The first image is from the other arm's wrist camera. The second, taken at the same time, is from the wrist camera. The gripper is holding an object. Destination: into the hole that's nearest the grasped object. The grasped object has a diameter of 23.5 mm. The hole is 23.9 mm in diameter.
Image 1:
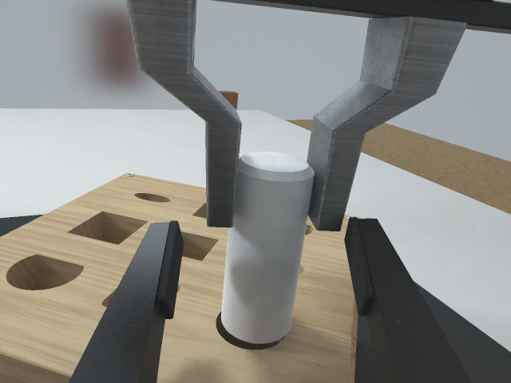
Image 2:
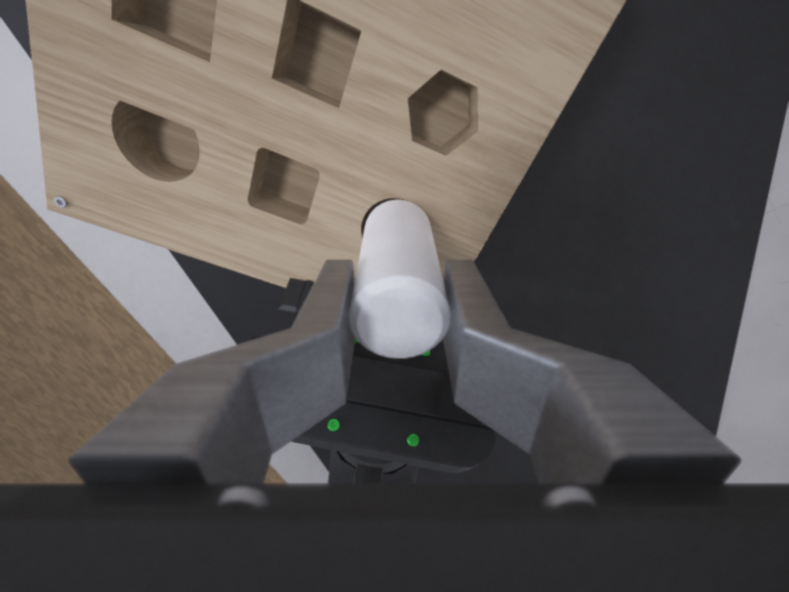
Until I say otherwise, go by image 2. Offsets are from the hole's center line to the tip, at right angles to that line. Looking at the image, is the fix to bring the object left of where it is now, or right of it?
The fix is to bring it left.

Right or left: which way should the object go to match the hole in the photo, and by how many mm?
Left, 1 mm

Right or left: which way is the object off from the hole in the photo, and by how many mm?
Right, 1 mm
